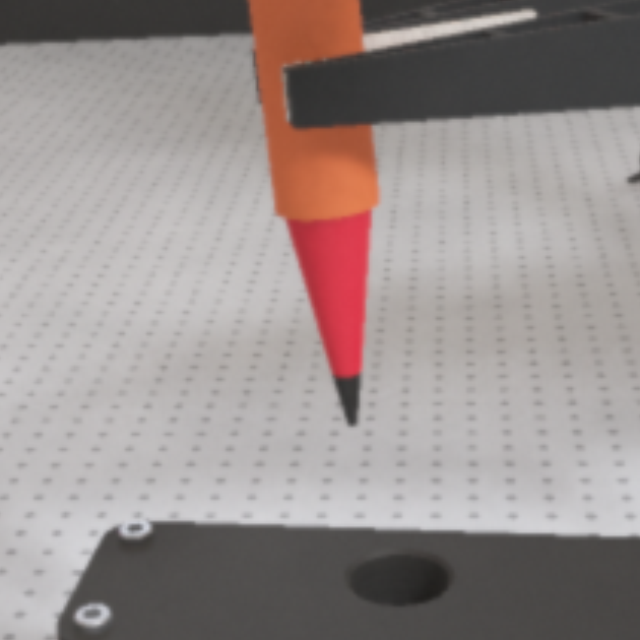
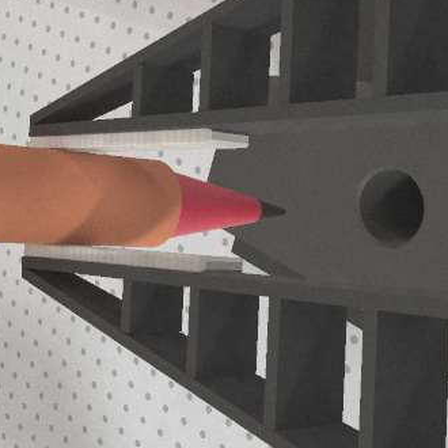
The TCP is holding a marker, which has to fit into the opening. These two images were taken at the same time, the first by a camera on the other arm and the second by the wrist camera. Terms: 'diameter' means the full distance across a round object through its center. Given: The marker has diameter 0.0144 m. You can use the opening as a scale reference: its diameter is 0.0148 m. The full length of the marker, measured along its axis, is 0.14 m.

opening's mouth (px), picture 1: [399, 576]
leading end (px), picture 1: [352, 424]
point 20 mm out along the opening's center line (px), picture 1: [394, 452]
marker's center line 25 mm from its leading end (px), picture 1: [332, 253]
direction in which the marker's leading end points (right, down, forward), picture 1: [0.13, 0.96, 0.23]
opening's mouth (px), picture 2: [389, 207]
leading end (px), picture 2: [282, 212]
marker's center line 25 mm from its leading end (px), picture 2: [182, 205]
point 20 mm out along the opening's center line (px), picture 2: [326, 211]
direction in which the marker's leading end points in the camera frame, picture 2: [0.76, 0.07, 0.65]
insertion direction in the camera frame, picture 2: [0.73, -0.02, 0.68]
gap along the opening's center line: 25.3 mm
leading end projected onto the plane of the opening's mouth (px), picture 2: [364, 206]
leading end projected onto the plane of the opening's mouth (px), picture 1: [360, 582]

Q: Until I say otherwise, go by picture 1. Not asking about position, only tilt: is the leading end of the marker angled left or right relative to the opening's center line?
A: right

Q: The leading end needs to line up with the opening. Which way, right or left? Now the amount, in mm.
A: right, 5.6 mm

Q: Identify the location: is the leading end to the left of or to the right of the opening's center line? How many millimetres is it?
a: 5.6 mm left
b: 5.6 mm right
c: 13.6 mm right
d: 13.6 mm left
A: a

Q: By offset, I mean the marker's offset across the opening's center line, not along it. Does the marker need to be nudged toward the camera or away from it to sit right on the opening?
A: Away from it

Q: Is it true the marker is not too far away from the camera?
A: Yes

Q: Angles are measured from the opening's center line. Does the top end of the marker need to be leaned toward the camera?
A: Yes

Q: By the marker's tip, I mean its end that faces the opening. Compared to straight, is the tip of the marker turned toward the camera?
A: Yes

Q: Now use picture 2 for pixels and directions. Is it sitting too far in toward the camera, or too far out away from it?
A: Too far out away from it

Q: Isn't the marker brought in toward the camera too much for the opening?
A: No

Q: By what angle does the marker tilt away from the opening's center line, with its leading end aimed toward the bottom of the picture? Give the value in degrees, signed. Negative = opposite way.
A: 5
